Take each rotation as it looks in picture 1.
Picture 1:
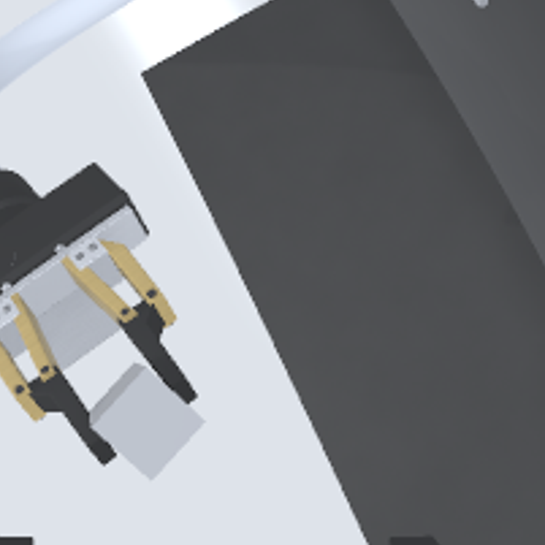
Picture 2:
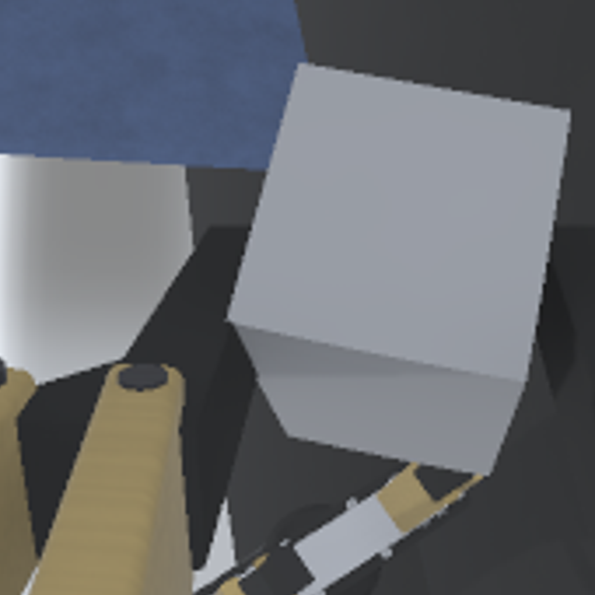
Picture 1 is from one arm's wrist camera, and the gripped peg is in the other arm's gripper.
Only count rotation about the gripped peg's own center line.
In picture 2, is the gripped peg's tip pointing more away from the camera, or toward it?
Away

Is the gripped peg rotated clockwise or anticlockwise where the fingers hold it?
Anticlockwise

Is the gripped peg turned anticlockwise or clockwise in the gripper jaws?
Anticlockwise
